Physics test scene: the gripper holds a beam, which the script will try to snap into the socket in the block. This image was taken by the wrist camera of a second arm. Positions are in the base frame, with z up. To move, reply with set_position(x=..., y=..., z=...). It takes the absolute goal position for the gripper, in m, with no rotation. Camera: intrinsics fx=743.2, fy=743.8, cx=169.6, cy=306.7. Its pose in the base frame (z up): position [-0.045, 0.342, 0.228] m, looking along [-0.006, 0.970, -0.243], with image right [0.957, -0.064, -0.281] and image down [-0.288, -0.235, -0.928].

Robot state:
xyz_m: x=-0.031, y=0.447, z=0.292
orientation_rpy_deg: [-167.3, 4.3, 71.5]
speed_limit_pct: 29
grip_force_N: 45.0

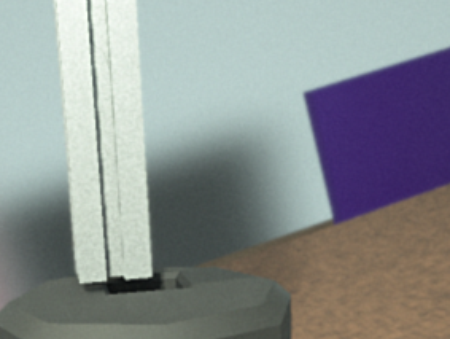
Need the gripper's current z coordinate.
0.292
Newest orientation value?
[-167.3, 4.3, 71.5]
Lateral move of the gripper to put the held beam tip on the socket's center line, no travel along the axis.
set_position(x=-0.027, y=0.447, z=0.291)
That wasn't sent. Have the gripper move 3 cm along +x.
set_position(x=-0.001, y=0.447, z=0.292)
